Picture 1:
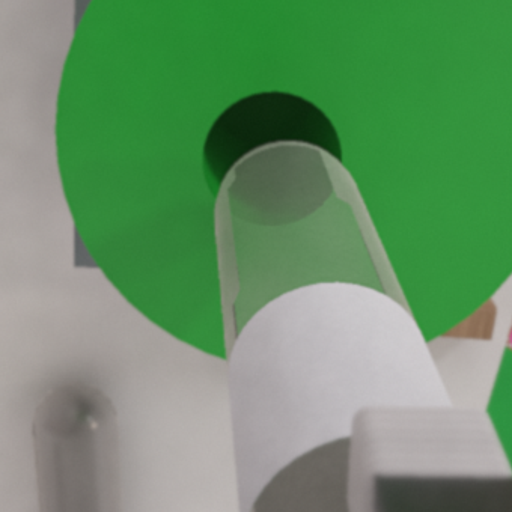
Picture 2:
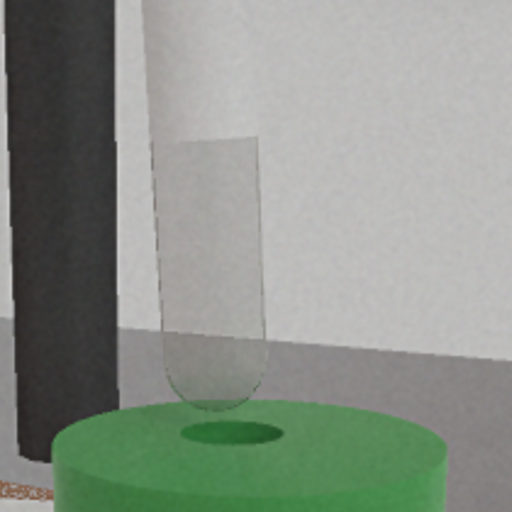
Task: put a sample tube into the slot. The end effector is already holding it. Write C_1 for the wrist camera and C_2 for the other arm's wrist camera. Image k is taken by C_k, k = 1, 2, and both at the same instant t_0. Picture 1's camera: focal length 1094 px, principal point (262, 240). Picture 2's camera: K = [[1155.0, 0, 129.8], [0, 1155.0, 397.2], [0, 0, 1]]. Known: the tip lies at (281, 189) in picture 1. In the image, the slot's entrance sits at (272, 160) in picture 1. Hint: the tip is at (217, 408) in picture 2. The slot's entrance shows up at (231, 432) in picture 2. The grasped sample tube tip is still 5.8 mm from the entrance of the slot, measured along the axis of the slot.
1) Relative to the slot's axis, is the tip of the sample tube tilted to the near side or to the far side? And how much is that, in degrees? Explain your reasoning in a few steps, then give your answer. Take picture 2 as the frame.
If it were straight, the sample tube would be seen about 77° from end-on
It's seen about 75° from end-on
Its tail end leans 77 - 75 = 2° to the near side, so its tip points to the far side
So: Far side, 2 degrees
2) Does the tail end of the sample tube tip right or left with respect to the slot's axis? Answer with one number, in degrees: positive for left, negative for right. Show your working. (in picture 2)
Tip at (217, 408)
50 mm back along its center line: (205, 181)
If it were straight, that would be at (217, 180)
The difference has a component of 11.7 px left
At about 4.71 px/mm, that's 11.7 / 4.71 = 2.5 mm
Its tail end leans asin(2.5 / 50) = 3° that way, so its tip points right
So: +3
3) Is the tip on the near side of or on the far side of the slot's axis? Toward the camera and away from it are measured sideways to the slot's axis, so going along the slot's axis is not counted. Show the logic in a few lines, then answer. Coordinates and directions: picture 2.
Picture 2: tip at (217, 408), slot at (231, 432)
Picture 1: tip at (281, 189), slot at (272, 160)
Let g be the gap along the axis, d the offset away from picture 2's camera, and s the offset to the right in picture 2
s ≈ -3.3 mm
In picture 2 it looks 5.2 mm out along the axis: 0.97 g + 0.24 d = 5.2
In picture 1 it looks 0.7 mm across the axis (right is positive): -0.98 d + 0.22 s = 0.7
Solving: g = 5.7 mm, d = -1.5 mm
So: Near side
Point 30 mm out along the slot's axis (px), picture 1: (282, 219)
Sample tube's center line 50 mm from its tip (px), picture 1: (318, 336)
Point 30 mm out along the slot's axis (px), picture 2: (232, 299)
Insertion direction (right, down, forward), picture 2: [0.01, 0.98, 0.21]
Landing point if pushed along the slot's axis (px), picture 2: (217, 434)
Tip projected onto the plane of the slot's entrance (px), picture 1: (279, 179)
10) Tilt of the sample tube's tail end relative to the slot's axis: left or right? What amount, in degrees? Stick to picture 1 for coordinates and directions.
Right, 1 degree
